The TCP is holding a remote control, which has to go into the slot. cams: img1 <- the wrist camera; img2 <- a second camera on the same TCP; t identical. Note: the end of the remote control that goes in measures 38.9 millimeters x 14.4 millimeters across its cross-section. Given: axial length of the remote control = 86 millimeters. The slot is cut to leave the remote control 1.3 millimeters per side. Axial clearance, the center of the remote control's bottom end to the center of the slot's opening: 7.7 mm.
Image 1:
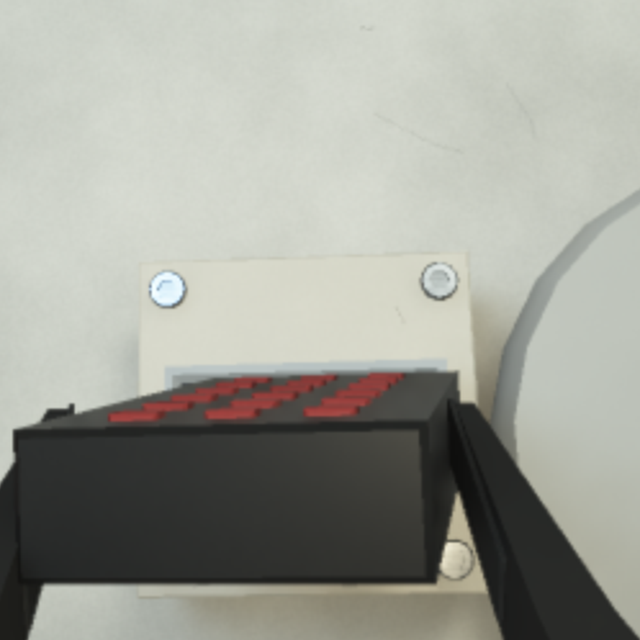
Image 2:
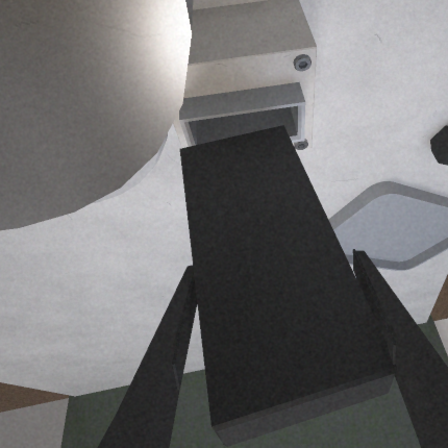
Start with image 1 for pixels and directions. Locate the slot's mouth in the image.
(306, 430)
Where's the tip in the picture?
(336, 420)
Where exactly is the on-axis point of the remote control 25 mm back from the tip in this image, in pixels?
(313, 436)
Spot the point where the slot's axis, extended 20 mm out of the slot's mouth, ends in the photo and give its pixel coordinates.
(300, 421)
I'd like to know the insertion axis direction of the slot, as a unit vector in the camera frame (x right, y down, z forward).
[0.07, 0.24, 0.97]
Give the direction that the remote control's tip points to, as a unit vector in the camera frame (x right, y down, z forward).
[0.18, 0.08, 0.98]
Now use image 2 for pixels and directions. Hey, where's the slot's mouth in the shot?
(245, 131)
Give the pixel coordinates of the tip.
(235, 149)
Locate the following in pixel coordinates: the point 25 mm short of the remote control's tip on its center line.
(248, 197)
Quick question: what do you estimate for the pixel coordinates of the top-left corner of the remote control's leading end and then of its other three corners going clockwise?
(182, 148), (281, 125), (283, 150), (189, 173)
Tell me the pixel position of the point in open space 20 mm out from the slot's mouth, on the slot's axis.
(252, 172)
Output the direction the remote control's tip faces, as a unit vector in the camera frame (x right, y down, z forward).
[-0.24, -0.62, 0.75]
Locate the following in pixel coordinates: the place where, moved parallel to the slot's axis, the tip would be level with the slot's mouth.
(233, 134)
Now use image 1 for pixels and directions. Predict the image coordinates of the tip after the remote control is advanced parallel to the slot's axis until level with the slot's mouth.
(337, 423)
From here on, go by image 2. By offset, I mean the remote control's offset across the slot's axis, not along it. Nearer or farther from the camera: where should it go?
nearer
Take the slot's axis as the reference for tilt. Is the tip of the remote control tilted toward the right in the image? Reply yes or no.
no
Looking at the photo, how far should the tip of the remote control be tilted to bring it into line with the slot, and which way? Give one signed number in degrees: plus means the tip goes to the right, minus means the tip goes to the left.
6.3°
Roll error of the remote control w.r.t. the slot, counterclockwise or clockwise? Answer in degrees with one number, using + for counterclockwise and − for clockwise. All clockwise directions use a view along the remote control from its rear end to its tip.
0.0
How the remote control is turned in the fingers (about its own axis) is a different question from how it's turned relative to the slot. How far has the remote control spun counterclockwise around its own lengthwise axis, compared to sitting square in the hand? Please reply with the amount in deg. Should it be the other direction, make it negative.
+1.4
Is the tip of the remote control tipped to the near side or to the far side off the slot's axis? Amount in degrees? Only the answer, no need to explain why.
9.3° to the far side
